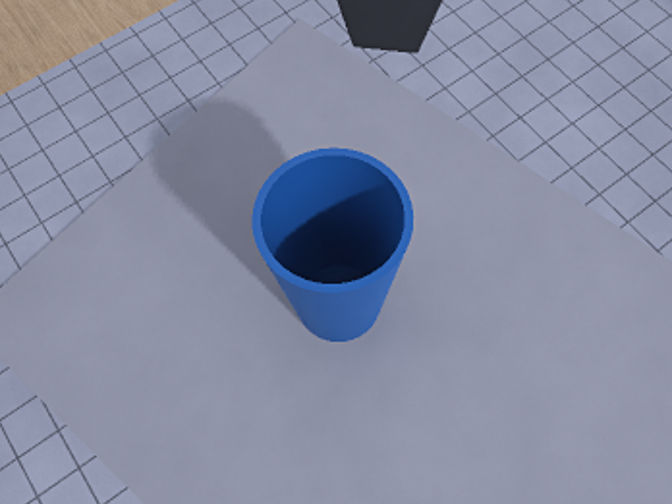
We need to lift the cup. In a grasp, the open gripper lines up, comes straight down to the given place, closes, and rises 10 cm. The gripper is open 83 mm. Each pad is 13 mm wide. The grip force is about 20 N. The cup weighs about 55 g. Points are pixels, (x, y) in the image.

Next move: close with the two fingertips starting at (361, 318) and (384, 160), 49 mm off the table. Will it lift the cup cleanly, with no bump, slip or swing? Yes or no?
No
